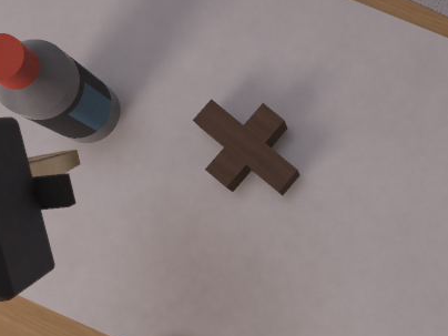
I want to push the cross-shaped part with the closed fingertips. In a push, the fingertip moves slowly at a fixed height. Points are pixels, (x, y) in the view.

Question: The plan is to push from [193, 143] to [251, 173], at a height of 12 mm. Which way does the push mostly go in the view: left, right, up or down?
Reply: right

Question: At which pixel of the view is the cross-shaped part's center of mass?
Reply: [247, 148]

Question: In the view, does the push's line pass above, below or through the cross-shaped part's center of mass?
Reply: Below it

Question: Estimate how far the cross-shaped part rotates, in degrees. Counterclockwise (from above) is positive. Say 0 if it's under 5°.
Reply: 45
